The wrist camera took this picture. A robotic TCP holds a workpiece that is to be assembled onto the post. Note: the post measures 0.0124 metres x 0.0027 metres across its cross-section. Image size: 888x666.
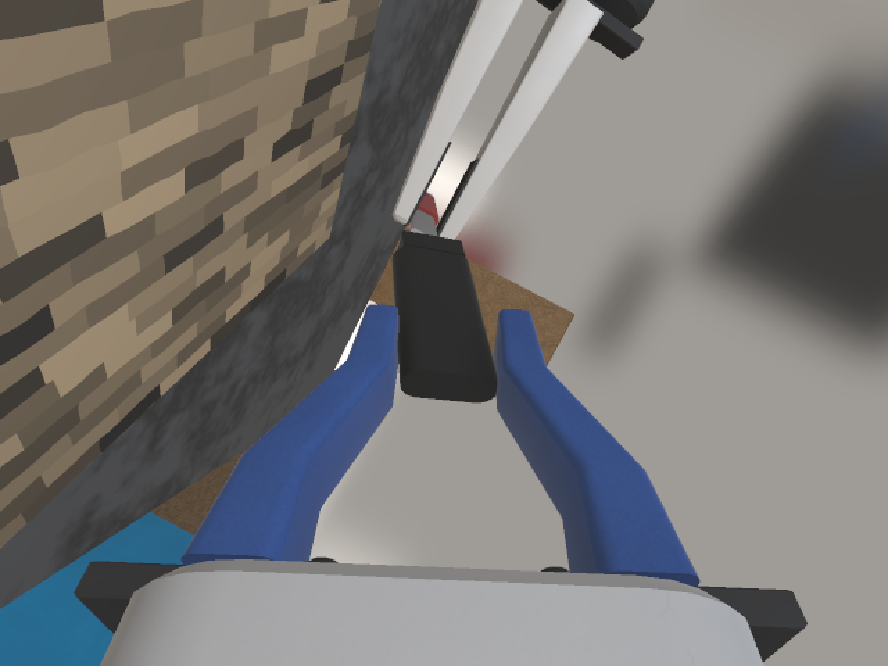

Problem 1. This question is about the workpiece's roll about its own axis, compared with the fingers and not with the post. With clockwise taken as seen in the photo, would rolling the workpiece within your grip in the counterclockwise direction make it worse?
No

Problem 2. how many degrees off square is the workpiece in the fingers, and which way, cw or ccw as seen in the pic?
14° cw

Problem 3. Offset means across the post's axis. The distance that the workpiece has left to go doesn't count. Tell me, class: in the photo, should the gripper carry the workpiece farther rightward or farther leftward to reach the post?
It should carry it farther leftward.

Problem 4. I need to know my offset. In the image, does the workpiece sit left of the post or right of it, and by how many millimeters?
Right of it, 0.9 mm

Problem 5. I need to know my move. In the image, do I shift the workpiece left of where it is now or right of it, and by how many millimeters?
Left of it, 0.9 mm

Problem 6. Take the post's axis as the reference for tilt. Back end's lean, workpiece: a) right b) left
a

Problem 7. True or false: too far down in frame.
False

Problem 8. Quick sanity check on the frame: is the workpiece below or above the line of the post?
Above

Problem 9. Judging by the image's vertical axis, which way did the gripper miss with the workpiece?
Up

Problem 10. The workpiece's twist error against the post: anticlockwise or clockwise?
The twist error is anticlockwise.

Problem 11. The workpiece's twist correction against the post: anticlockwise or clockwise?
The twist correction is clockwise.

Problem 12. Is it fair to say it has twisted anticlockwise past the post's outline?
Yes

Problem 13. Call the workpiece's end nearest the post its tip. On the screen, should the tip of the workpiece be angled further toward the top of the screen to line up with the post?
No

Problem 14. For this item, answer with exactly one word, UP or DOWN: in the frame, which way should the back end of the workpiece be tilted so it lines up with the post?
UP
